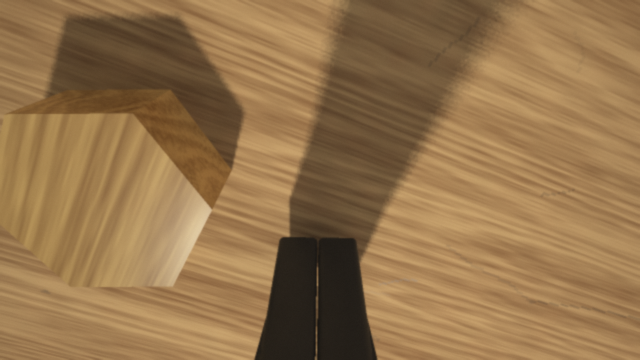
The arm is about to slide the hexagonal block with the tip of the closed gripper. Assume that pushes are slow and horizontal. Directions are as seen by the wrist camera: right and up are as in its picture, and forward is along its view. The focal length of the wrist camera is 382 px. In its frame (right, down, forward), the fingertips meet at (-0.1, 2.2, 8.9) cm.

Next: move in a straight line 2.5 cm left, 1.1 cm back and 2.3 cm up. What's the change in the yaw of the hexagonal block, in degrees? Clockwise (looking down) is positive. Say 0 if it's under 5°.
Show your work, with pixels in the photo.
The push goes from (317, 272) to (194, 173).
In the photo, it goes mostly left.
The center of mass is at (120, 188). Projected to the push's height, it's at (123, 185).
The push's line passes above the center of mass.
Pushing left, above the center of mass, turns it counterclockwise.
Answer: -30

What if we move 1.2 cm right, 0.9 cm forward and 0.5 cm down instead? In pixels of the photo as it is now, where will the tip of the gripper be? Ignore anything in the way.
(365, 282)

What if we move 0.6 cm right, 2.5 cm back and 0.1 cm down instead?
(352, 317)

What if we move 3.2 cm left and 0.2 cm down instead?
(179, 282)
